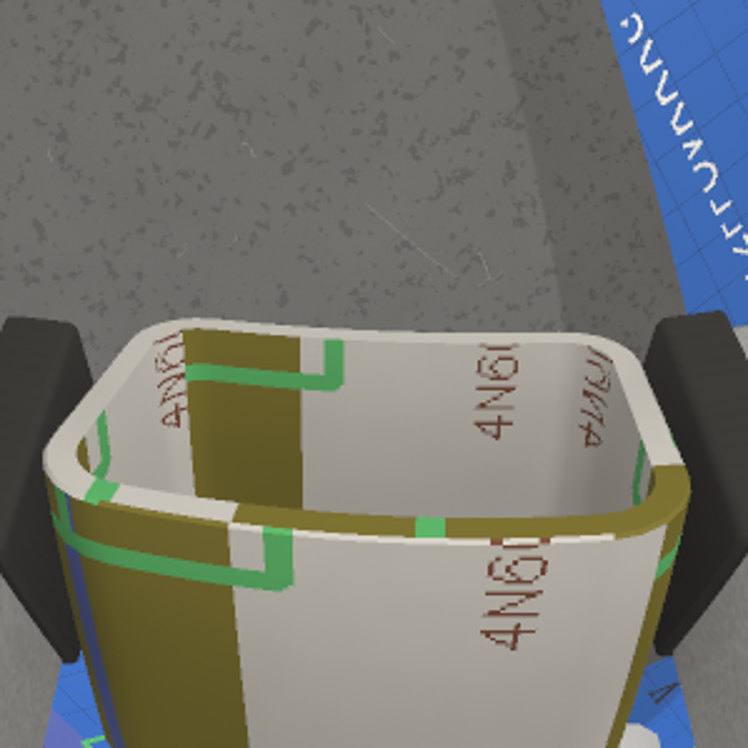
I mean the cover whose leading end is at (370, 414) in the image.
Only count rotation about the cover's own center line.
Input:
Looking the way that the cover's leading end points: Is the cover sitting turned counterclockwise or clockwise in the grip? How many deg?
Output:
Counterclockwise, 6.4°
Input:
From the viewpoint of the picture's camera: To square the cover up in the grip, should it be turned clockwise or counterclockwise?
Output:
Counterclockwise
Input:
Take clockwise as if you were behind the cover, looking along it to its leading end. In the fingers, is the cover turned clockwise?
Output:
No
